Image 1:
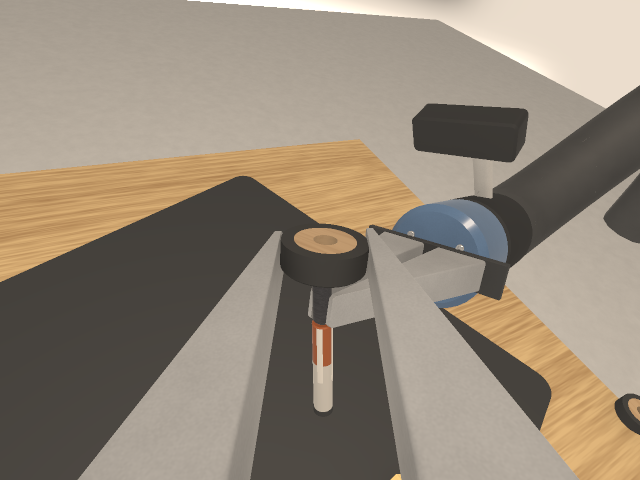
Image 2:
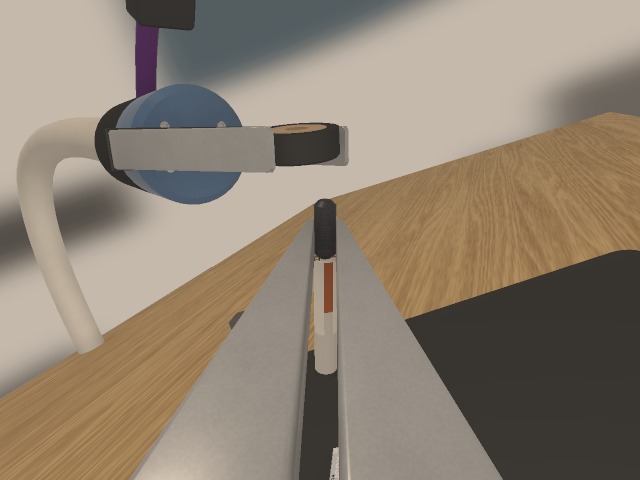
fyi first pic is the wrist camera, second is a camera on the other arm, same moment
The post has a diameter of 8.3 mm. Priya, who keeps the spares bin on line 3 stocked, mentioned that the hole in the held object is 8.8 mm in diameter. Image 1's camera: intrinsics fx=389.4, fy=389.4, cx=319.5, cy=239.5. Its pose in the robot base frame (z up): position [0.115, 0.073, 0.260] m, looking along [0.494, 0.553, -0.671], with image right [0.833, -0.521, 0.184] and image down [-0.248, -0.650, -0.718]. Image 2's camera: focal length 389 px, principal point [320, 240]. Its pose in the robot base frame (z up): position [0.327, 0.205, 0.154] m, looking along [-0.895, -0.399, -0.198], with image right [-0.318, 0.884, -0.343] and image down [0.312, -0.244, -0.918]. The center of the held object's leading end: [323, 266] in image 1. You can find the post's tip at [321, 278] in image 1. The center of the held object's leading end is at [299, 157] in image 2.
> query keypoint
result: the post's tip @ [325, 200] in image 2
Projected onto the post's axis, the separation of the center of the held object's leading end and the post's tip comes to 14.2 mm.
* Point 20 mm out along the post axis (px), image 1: [321, 234]
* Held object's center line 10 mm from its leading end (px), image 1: [325, 241]
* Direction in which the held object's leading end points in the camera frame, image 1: [-0.08, 0.91, 0.40]
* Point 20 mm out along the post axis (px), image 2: [324, 144]
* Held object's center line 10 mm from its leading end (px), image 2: [296, 130]
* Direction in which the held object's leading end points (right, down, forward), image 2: [0.06, 0.91, 0.40]
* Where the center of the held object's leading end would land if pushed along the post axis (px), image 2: [300, 193]
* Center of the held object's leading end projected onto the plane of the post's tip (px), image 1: [323, 298]

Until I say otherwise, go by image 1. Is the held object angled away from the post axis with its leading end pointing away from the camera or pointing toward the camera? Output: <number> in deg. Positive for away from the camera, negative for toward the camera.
-2

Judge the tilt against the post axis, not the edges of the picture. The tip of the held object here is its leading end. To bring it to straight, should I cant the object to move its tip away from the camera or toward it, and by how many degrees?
Tip away from the camera, 2°

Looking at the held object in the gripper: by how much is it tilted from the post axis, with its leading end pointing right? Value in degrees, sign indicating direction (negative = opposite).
-5

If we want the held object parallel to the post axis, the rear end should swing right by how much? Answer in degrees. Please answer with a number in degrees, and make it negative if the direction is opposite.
-5

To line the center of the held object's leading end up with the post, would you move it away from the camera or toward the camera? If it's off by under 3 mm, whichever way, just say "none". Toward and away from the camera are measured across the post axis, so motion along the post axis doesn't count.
Away

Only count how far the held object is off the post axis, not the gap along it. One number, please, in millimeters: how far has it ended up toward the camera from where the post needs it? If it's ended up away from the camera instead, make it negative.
+15.3 mm

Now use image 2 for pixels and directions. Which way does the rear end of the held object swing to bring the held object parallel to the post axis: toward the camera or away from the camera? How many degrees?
Away, 5°

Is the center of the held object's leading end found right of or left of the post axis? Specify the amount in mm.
Left, 9.5 mm

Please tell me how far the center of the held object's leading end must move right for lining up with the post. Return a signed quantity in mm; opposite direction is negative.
9.5

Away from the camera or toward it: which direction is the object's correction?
Toward the camera.

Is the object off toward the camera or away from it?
away
